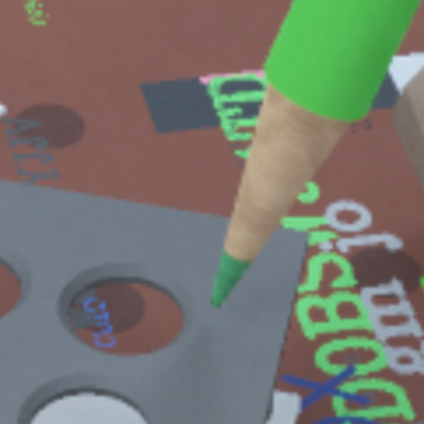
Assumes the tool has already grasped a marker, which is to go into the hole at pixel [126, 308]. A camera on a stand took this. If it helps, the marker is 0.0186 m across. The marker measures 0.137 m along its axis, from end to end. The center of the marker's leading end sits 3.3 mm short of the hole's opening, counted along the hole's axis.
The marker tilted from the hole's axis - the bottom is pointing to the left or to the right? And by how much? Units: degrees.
Left, 18°
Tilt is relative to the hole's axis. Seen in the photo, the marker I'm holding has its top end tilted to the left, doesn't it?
No
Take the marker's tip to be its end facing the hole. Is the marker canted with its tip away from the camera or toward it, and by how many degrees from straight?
Tip toward the camera, 11°
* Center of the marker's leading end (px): (214, 304)
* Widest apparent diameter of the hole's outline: 117 px
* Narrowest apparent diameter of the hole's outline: 79 px
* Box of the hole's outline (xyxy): [68, 269, 184, 348]
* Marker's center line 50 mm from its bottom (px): (329, 59)
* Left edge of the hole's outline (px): (67, 304)
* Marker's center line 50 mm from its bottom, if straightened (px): (233, 69)
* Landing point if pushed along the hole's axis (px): (213, 319)
